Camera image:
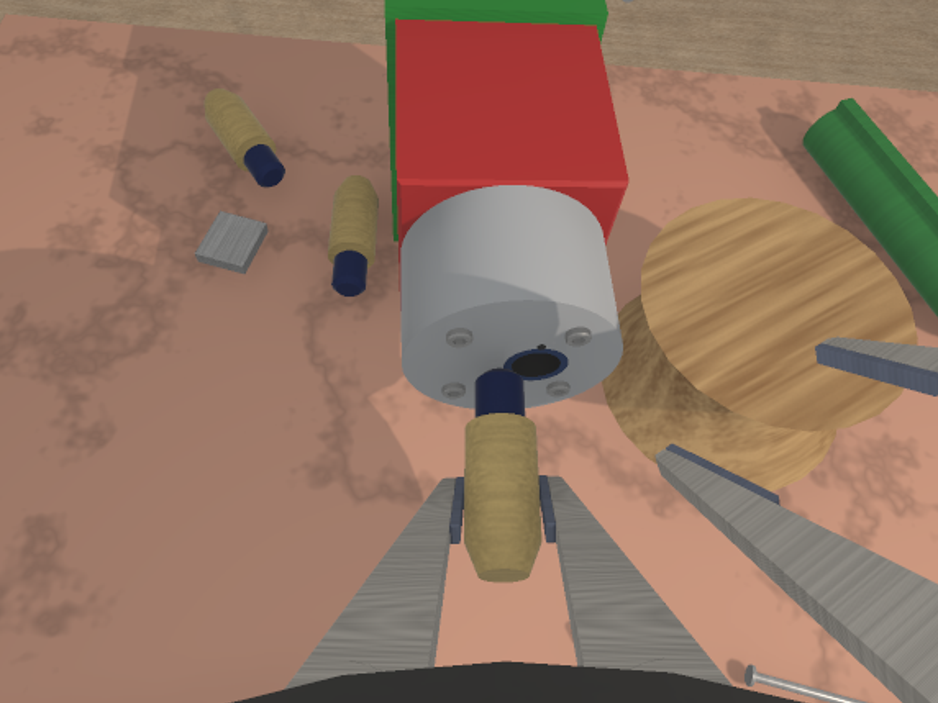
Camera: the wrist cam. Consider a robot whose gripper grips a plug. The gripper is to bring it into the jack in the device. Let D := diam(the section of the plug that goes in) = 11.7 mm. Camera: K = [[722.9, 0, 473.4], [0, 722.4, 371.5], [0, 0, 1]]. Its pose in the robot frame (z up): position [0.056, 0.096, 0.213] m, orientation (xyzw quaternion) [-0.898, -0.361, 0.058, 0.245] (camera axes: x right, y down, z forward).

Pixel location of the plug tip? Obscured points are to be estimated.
(499, 376)

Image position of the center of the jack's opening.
(535, 365)

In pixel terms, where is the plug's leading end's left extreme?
(482, 377)

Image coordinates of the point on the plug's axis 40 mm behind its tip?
(502, 540)

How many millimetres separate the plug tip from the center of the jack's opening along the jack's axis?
2 mm

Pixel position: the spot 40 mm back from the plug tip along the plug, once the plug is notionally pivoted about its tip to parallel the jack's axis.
(512, 542)

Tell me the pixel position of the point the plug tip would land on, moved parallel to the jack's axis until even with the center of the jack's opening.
(498, 369)

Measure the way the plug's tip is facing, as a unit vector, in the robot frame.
[-0.68, 0.73, -0.03]

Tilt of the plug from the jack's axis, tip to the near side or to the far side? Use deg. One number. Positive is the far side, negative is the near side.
2

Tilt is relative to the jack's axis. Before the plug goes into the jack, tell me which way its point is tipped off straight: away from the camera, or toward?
Away

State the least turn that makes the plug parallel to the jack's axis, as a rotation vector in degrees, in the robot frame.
[1, 1, 3]

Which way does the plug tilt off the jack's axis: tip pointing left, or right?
right

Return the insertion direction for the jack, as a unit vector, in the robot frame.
[-0.72, 0.70, 0.00]
